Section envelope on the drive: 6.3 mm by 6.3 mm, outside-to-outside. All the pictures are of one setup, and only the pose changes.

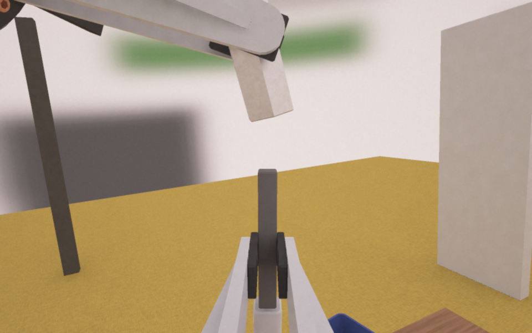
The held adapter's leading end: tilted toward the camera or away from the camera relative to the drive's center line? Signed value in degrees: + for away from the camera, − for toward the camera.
5.2
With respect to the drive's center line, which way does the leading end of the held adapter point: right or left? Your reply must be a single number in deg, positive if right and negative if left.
14.9
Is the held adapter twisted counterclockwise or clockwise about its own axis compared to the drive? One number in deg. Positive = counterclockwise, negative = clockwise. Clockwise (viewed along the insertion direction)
-23.5
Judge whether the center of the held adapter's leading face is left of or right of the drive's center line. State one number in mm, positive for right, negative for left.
1.0
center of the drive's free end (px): (267, 170)
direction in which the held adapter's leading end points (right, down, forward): [0.26, 0.93, 0.25]

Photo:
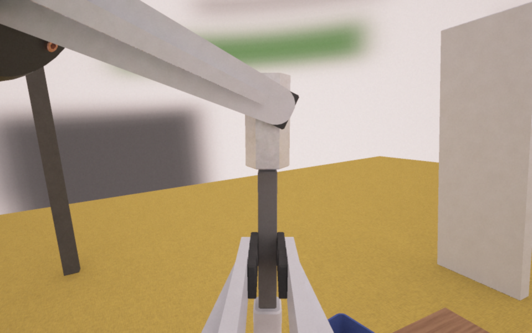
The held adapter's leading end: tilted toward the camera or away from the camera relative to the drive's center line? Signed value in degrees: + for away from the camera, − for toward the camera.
0.0
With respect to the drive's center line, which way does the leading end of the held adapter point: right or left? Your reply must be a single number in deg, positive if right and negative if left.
0.0
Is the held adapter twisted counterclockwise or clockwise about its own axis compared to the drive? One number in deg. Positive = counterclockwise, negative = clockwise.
0.0
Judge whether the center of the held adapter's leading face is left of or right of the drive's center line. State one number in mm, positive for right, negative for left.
0.0
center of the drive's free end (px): (267, 170)
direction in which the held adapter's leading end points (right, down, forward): [0.00, 0.99, 0.17]

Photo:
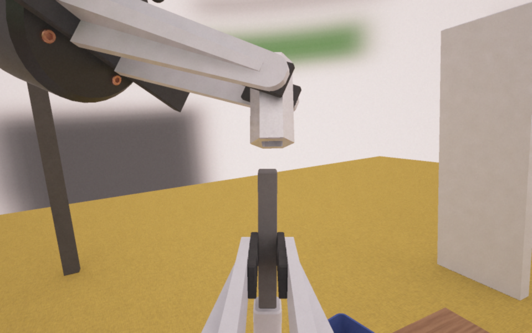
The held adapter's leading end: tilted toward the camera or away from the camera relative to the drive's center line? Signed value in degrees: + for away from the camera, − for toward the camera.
-21.2
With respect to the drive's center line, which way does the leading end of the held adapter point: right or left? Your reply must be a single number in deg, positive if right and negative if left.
0.7
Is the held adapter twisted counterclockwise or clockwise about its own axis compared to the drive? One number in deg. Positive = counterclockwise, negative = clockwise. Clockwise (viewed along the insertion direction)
-2.6
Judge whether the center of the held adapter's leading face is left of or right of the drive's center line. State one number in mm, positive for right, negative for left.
1.5
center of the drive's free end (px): (267, 170)
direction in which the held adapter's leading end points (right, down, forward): [0.01, 0.98, -0.20]
